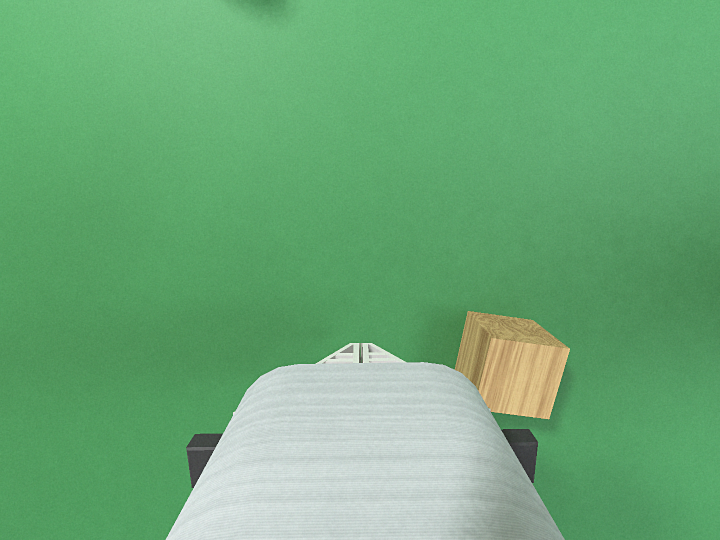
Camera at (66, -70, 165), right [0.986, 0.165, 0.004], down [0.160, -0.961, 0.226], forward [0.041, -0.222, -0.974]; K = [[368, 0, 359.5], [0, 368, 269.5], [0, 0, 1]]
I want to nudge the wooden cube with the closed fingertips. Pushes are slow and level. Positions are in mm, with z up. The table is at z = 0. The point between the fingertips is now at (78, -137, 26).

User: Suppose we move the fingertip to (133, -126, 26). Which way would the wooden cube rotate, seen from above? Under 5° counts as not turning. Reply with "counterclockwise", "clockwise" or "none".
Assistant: clockwise

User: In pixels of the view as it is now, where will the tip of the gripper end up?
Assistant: (498, 351)

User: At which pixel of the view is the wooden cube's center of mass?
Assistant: (505, 361)

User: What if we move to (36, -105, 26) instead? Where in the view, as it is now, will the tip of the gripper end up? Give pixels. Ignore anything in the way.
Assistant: (267, 262)

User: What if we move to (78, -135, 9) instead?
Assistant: (362, 333)
